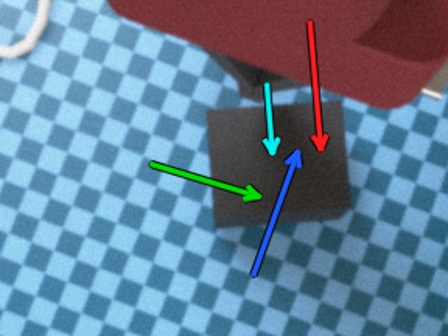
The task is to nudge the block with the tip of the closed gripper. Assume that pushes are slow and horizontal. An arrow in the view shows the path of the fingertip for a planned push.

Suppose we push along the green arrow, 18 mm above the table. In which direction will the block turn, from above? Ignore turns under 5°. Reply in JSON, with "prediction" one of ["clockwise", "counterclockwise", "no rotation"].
{"prediction": "counterclockwise"}
